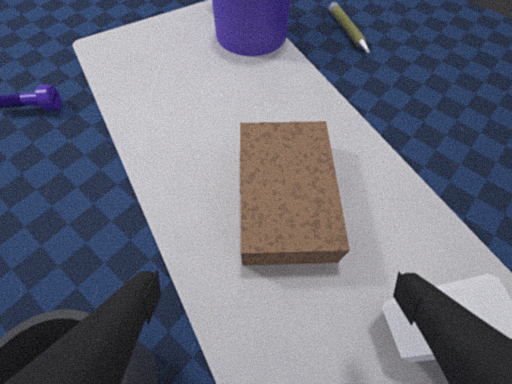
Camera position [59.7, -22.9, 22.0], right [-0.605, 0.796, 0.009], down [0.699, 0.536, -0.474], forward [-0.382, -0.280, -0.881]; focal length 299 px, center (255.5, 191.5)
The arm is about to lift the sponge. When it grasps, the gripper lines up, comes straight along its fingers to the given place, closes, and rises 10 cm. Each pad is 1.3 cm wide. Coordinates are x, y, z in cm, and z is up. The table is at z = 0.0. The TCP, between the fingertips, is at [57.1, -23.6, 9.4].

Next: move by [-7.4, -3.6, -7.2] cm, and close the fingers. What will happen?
It's held firmly, and lifts cleanly.

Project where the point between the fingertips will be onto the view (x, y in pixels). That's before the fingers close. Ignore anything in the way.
[288, 192]

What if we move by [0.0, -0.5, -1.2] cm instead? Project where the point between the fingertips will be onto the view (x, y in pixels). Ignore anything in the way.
[266, 281]

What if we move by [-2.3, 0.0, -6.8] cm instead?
[290, 276]
